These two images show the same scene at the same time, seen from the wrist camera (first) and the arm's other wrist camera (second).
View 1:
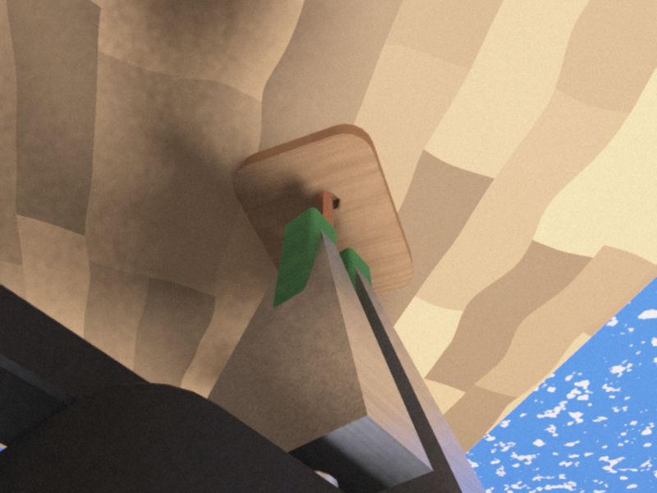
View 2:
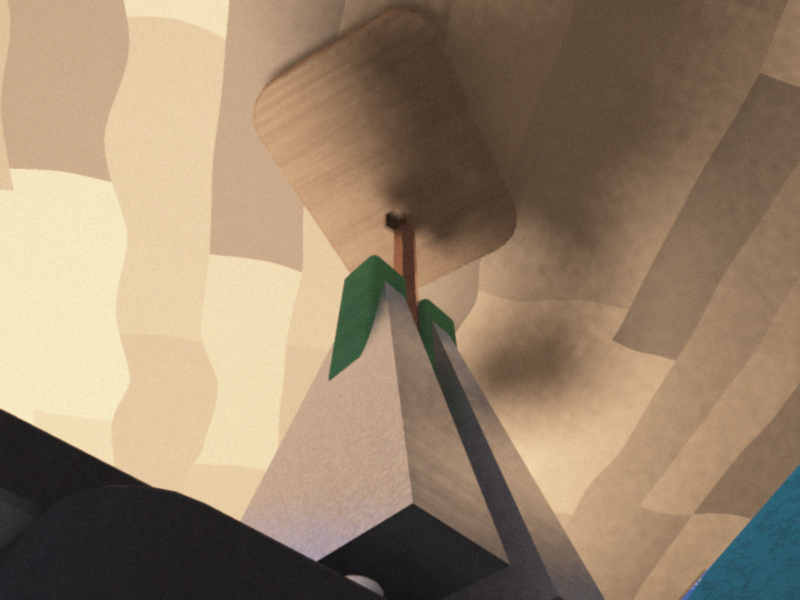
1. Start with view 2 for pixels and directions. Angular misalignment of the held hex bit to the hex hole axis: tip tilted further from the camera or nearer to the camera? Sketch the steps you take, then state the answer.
Tip at (404, 233)
20 mm back along its center line: (405, 272)
If it were straight, that would be at (410, 269)
The difference has a component of 2.5 px further from the camera
At about 3.79 px/mm, that's 2.5 / 3.79 = 0.7 mm
Its back end leans asin(0.7 / 20) = 2° that way, so its tip points nearer to the camera
=> nearer
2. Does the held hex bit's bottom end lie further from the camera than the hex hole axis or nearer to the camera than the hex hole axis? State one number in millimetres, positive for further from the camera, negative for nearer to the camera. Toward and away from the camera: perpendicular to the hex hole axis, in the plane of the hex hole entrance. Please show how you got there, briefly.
View 2: tip at (404, 233), hex hole at (396, 221)
View 1: tip at (324, 197), hex hole at (330, 203)
Let g be the gap along the axis, d the offset away from view 2's camera, and s the offset to the right in view 2
s ≈ 1.6 mm
In view 2 it looks 3.3 mm out along the axis: 0.4 g + 0.92 d - 0.01 s = 3.3
In view 1 it looks -1.7 mm out along the axis: 0.51 g - 0.86 d + 0.09 s = -1.7
Solving: g = 1.4 mm, d = 3.0 mm
=> 3.0
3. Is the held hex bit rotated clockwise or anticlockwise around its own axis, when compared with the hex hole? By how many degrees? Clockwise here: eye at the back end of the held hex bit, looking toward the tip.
anticlockwise, 17°
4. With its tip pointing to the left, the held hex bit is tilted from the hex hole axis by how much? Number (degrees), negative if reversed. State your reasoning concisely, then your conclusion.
Tip at (404, 233)
20 mm back along its center line: (405, 272)
If it were straight, that would be at (410, 269)
The difference has a component of 5.3 px to the left
At about 4.33 px/mm, that's 5.3 / 4.33 = 1.2 mm
Its back end leans asin(1.2 / 20) = 3° that way, so its tip points to the right
=> -3
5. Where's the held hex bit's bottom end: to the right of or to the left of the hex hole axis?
right
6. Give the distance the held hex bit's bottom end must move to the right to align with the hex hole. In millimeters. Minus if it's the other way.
-1.6
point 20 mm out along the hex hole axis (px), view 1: (326, 238)
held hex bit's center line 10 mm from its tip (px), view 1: (324, 212)
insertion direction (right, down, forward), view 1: [0.06, -0.58, 0.81]
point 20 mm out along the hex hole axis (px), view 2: (401, 255)
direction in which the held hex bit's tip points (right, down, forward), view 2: [0.00, -0.55, 0.83]
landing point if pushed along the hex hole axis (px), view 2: (404, 230)
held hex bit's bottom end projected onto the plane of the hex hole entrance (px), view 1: (325, 195)
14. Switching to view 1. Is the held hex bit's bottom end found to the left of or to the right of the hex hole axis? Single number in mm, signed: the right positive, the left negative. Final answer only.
-2.0
